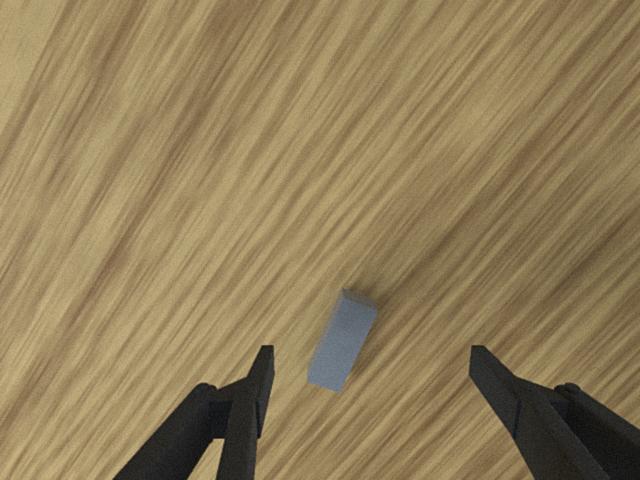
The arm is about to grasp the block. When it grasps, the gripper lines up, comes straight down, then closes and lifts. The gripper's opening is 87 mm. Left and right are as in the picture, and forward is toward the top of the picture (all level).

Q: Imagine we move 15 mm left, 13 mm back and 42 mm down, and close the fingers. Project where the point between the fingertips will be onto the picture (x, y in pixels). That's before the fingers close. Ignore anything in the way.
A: [334, 339]

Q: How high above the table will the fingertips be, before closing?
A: 7 mm

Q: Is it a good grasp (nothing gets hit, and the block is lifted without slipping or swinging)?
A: Yes

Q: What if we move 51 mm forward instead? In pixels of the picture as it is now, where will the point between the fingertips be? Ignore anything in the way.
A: [376, 250]

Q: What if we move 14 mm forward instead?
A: [373, 332]
